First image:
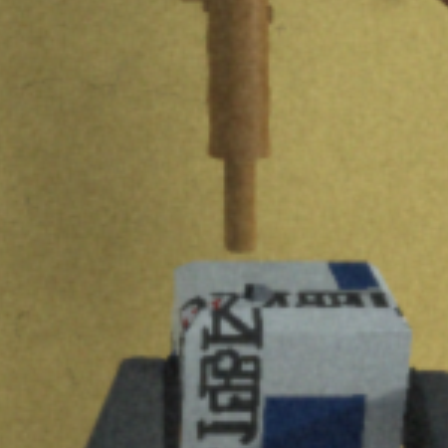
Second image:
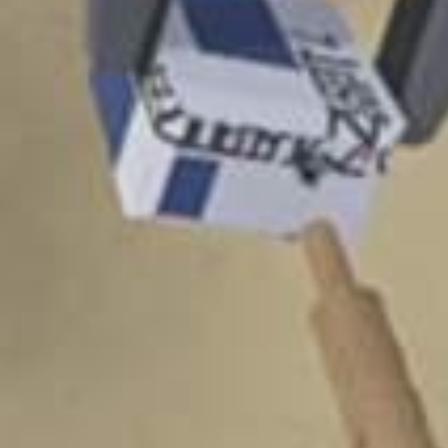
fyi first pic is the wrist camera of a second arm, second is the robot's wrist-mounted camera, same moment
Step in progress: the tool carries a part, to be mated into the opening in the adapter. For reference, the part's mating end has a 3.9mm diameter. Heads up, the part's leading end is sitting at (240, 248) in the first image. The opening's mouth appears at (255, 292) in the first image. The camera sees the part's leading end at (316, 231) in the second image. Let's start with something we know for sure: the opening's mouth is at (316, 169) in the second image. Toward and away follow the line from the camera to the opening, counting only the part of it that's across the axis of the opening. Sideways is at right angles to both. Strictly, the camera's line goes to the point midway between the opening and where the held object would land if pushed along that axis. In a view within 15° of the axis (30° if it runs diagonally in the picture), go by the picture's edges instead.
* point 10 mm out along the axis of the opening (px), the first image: (259, 214)
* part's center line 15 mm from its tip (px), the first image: (238, 128)
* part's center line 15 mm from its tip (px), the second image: (354, 336)
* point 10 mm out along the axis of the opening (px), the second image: (342, 223)
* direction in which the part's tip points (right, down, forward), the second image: [-0.18, -0.60, 0.78]
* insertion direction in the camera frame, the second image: [-0.19, -0.49, 0.85]
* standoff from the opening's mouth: 3 mm
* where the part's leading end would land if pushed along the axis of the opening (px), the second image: (309, 215)
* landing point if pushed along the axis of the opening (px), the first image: (239, 270)
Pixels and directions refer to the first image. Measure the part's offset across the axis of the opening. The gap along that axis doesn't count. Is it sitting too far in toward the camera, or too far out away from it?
Too far out away from it
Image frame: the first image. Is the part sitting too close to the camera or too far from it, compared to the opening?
Too far
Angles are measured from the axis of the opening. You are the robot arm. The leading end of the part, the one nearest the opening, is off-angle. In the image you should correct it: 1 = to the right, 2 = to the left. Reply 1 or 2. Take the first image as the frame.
2
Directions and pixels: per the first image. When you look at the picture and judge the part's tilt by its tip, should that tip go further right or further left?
The tip should go further left.
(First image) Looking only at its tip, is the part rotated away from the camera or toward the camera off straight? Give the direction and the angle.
Toward the camera, 7°
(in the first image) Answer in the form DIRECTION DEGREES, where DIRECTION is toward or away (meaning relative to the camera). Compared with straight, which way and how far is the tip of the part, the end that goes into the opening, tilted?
toward 7
